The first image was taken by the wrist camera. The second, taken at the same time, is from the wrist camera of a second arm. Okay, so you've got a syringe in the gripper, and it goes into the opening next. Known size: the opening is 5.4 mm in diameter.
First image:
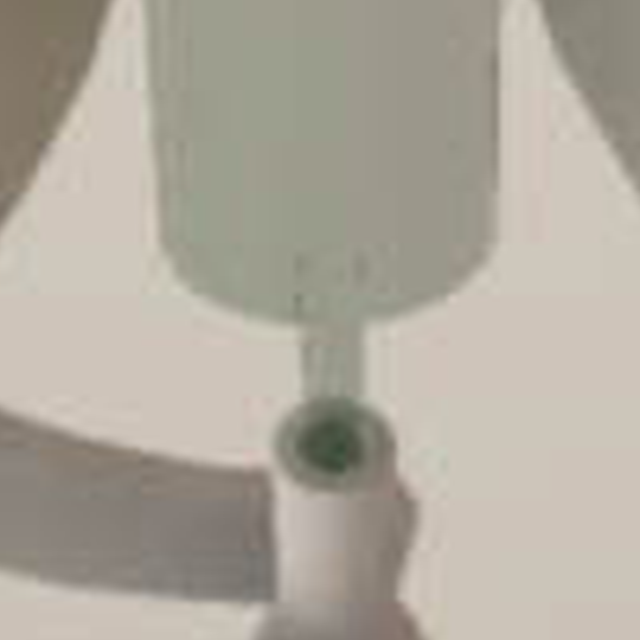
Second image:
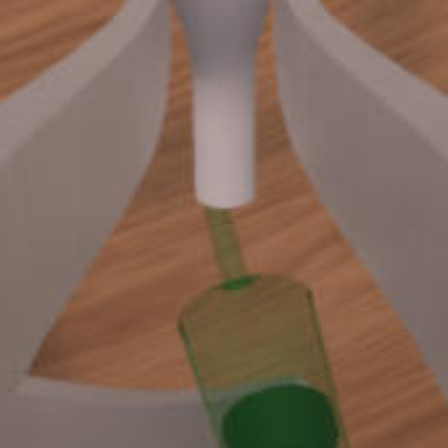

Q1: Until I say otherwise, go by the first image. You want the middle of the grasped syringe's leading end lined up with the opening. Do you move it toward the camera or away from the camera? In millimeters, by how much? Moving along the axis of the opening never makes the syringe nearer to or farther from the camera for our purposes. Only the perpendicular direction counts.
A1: away, 1.7 mm
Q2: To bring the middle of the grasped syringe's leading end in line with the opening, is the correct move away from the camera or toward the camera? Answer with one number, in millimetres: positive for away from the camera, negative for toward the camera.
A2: +1.7
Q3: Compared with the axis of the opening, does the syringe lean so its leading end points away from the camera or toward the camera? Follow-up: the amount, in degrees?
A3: toward, 12°
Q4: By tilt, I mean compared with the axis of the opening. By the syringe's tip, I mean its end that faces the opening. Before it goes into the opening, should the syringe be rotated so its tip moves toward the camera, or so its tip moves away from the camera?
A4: It should be rotated so its tip moves away from the camera.
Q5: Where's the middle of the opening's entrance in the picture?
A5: (333, 444)
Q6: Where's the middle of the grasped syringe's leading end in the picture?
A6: (333, 454)
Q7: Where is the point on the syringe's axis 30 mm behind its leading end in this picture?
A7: (325, 121)
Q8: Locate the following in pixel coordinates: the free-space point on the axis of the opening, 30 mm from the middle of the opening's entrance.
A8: (326, 178)
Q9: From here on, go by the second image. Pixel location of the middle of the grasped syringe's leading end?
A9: (214, 202)
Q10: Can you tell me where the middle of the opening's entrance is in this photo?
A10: (225, 195)
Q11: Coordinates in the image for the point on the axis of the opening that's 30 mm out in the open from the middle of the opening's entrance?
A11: (228, 348)
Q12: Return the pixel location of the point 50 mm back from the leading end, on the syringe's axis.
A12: (280, 430)
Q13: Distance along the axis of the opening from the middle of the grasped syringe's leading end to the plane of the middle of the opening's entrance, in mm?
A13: 1.2 mm
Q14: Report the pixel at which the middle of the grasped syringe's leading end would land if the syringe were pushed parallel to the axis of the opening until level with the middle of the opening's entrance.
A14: (214, 195)
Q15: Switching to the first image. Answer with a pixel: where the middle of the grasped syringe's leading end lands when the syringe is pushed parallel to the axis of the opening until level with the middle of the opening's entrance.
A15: (334, 463)
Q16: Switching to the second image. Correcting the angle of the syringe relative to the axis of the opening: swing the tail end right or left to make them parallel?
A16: left
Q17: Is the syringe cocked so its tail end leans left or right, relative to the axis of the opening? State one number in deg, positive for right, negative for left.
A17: +12
